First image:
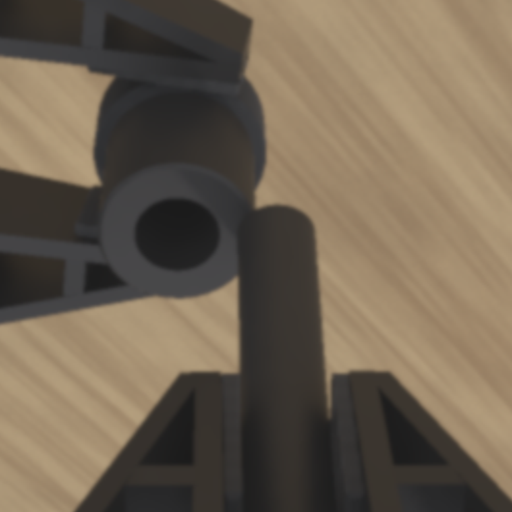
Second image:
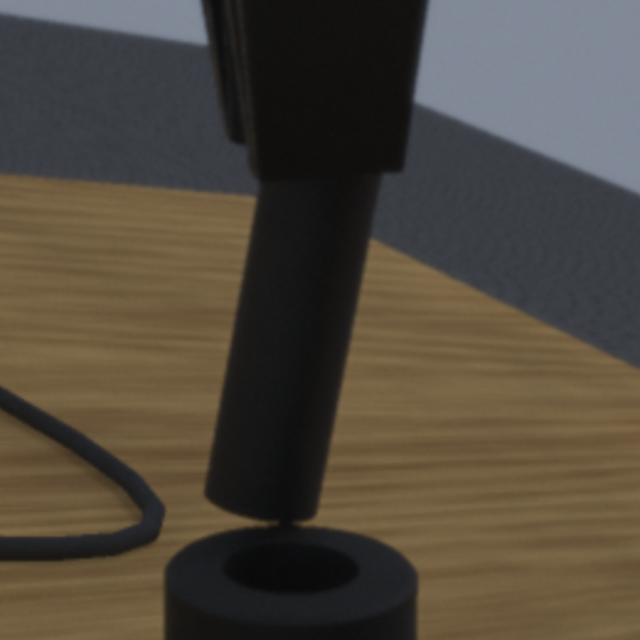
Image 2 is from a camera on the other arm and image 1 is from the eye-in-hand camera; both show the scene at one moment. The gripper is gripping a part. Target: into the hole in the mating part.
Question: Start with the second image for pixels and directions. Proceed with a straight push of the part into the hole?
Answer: Not yet. Tilt the part's rear end 10° to the left, pivoting on its tip. Move the part 2.1 mm to the right and 10.0 mm nearer to the camera. Then push it straight in.
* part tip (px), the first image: [276, 233]
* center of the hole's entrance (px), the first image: [177, 234]
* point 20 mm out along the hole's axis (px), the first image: [172, 354]
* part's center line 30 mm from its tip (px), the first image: [286, 469]
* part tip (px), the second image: [260, 501]
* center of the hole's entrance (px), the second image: [290, 567]
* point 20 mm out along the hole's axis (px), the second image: [294, 268]
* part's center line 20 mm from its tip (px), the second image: [312, 224]
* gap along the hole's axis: 0.8 mm
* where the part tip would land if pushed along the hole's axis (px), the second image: [260, 513]
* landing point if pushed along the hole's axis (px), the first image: [276, 229]
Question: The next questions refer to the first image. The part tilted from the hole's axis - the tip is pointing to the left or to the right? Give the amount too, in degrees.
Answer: 0°
